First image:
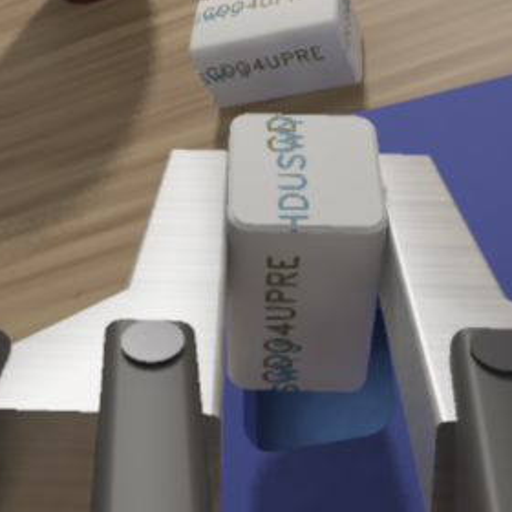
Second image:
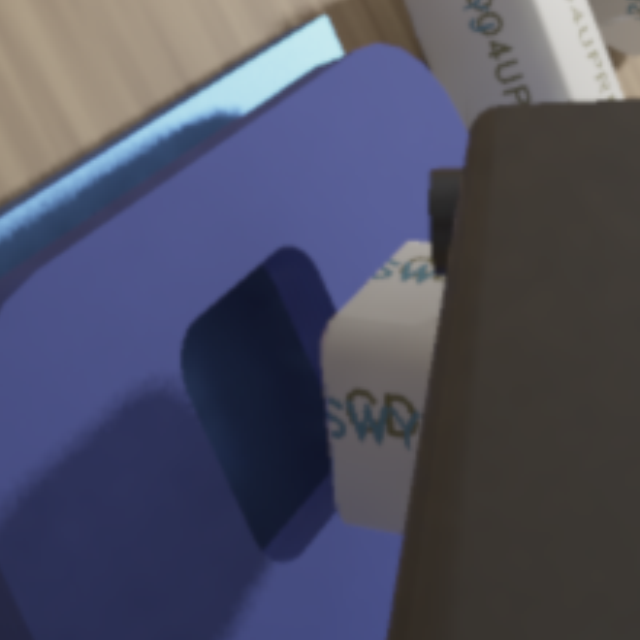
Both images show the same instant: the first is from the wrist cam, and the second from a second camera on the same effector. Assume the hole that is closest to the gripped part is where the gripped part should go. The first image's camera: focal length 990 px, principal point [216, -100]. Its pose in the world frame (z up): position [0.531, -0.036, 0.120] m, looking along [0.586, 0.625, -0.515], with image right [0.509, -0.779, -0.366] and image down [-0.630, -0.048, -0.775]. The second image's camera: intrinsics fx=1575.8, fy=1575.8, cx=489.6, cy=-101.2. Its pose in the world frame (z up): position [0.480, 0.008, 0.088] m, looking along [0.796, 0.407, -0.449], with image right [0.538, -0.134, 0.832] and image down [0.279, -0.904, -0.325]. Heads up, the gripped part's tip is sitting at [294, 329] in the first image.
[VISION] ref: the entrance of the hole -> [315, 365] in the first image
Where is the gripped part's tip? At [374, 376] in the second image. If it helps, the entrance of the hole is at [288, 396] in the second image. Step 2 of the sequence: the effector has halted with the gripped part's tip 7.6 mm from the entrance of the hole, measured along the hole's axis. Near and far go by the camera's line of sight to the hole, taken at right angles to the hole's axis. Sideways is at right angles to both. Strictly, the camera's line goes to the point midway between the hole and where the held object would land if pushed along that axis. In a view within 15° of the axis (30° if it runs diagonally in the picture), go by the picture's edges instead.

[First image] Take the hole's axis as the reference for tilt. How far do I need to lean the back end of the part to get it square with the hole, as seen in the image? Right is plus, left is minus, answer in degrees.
-20°

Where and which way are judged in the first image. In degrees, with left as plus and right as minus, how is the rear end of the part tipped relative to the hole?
-20°

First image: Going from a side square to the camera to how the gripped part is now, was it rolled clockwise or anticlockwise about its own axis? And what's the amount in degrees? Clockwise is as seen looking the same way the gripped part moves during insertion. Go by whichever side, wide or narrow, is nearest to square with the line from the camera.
anticlockwise, 5°
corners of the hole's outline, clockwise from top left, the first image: [243, 311], [381, 282], [399, 429], [243, 456]
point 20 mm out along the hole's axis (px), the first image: [256, 265]
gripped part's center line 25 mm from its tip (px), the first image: [304, 176]
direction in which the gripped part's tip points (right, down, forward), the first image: [0.00, 0.84, 0.54]
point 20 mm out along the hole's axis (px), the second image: [526, 339]
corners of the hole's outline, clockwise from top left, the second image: [164, 344], [300, 229], [394, 440], [275, 586]
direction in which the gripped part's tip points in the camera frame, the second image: [-0.93, -0.02, 0.37]
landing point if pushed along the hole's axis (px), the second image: [289, 396]
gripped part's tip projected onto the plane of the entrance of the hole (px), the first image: [315, 365]
